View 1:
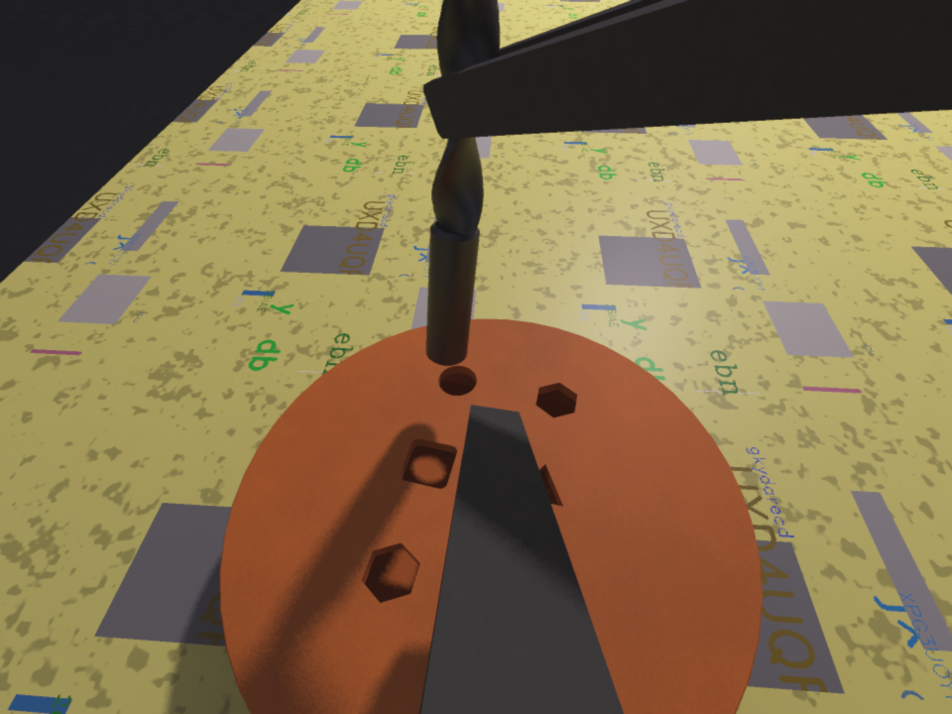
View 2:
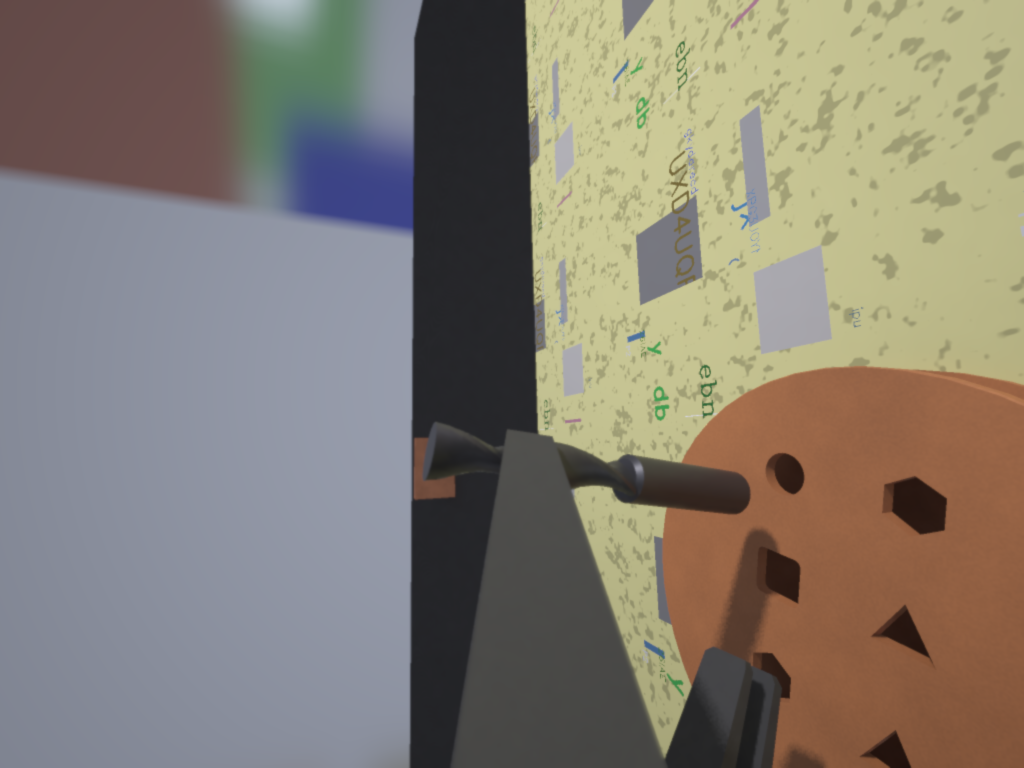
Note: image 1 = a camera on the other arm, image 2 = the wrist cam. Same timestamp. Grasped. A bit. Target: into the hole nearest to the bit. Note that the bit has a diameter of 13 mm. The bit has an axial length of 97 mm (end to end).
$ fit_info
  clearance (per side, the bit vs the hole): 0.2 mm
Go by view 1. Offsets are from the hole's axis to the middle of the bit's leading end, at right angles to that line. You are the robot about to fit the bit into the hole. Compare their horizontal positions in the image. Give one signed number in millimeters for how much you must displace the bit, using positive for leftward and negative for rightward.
-3 mm
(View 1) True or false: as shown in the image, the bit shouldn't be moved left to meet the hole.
True
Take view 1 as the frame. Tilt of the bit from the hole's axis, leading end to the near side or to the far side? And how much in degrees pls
near side, 8°
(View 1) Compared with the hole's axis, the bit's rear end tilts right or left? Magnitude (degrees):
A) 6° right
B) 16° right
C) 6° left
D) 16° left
A
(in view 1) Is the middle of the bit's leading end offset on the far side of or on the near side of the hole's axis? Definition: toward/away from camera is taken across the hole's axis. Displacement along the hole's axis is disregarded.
near side
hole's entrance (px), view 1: (457, 380)
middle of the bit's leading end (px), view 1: (446, 354)
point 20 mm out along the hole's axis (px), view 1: (455, 341)
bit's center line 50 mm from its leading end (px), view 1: (457, 201)
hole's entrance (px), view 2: (784, 474)
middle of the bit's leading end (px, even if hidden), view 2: (734, 493)
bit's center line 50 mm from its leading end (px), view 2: (604, 475)
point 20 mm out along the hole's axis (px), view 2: (737, 477)
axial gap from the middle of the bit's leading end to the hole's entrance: 19 mm
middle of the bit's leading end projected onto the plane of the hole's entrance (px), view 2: (778, 489)
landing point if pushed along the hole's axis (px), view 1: (449, 391)
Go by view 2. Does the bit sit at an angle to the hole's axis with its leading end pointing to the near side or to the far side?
far side
